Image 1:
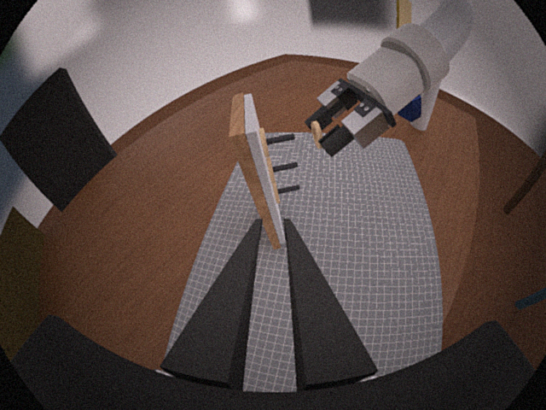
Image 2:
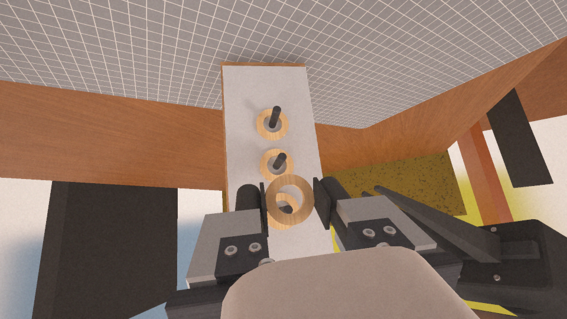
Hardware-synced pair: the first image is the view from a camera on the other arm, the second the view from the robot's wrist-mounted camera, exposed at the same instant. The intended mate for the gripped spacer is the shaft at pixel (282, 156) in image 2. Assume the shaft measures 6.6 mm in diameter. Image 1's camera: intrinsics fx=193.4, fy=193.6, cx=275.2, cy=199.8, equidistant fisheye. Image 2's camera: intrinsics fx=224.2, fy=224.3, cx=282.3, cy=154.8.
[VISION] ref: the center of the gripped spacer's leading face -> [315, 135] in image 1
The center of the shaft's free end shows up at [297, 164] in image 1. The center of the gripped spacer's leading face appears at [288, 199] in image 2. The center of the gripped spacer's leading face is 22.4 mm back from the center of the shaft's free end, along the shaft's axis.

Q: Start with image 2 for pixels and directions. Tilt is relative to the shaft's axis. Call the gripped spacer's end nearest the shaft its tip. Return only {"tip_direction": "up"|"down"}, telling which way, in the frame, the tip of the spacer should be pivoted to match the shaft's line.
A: {"tip_direction": "down"}
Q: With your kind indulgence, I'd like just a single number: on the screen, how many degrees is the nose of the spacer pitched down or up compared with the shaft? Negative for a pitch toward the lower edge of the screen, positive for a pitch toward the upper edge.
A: +3.8°
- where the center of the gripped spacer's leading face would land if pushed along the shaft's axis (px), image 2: [282, 201]
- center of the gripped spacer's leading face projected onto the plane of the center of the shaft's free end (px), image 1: [294, 139]
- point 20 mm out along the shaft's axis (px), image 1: [314, 161]
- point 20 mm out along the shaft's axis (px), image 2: [287, 148]
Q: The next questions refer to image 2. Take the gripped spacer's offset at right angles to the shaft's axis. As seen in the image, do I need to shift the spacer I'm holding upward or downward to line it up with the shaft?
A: upward
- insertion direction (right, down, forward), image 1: [-0.98, 0.21, 0.03]
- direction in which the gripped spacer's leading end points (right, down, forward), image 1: [-0.97, 0.24, 0.09]
